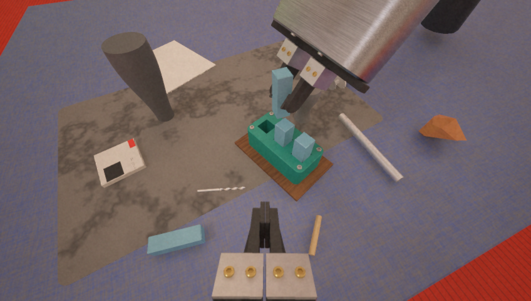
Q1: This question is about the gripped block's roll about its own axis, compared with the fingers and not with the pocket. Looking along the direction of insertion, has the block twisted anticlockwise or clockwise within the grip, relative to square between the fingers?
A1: clockwise
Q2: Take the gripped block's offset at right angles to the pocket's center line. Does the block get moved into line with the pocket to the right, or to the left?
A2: left
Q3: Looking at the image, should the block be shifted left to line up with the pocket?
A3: Yes
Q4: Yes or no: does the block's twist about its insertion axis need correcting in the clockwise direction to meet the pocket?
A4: No
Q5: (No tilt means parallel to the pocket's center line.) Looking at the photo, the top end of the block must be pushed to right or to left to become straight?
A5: right
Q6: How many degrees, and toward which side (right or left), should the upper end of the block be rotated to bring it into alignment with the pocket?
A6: 2° to the right
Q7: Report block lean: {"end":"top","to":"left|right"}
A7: {"end":"top","to":"left"}
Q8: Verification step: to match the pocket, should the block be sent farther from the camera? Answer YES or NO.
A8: YES
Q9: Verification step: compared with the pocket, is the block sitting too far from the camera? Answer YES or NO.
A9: NO
